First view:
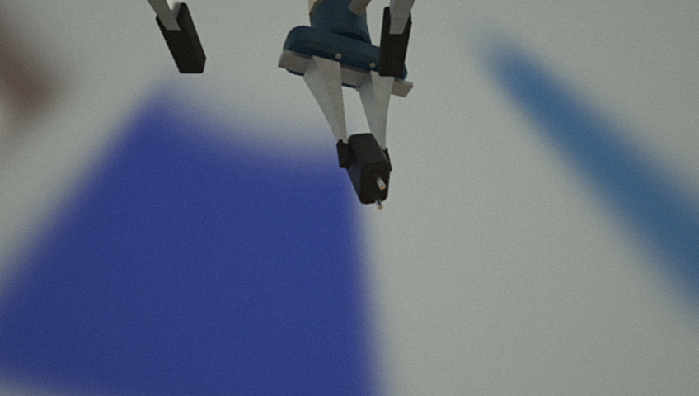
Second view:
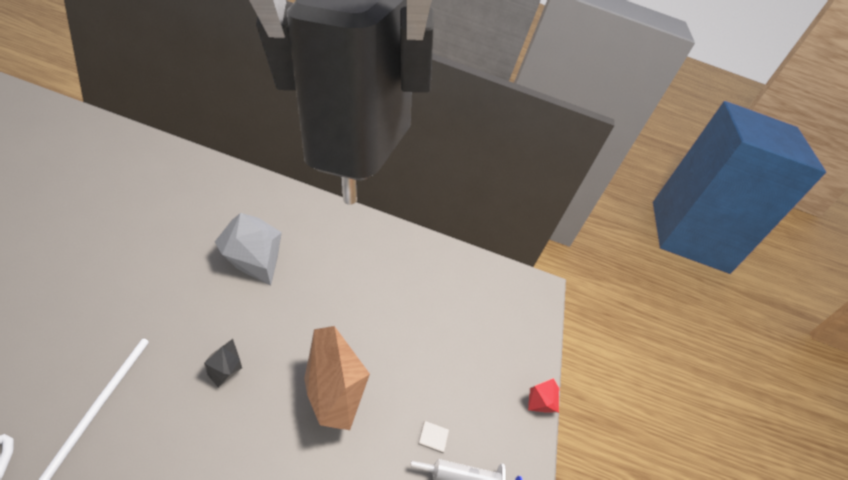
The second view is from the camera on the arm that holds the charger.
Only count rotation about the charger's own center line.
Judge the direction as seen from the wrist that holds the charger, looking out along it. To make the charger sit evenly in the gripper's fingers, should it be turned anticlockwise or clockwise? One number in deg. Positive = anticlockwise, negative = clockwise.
+19
